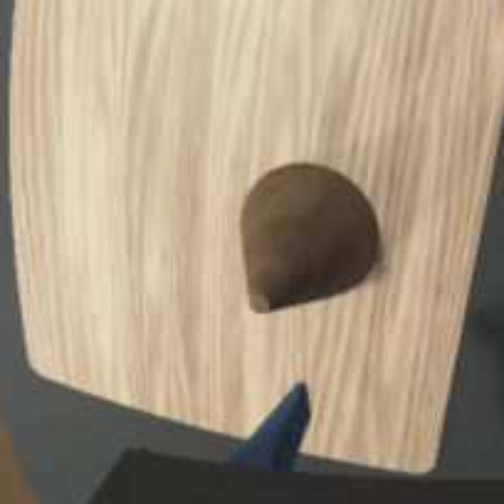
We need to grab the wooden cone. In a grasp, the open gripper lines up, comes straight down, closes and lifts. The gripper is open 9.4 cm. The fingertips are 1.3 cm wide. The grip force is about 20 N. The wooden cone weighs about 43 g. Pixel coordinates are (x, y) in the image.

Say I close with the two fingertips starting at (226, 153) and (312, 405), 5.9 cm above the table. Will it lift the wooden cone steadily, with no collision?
Yes
